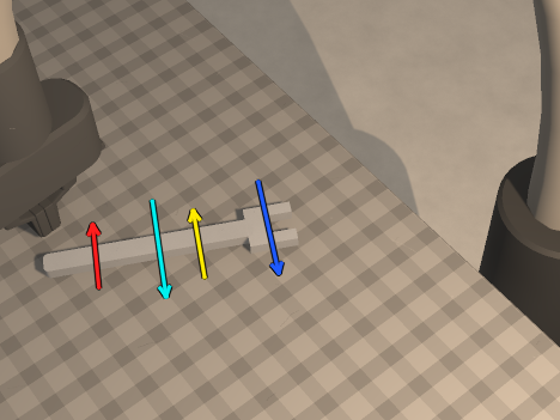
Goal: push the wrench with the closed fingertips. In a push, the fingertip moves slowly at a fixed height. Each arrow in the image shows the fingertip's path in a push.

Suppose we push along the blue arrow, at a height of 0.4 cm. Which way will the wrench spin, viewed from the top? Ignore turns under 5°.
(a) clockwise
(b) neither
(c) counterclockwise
a

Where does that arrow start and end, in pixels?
From (258, 181) to (278, 273)
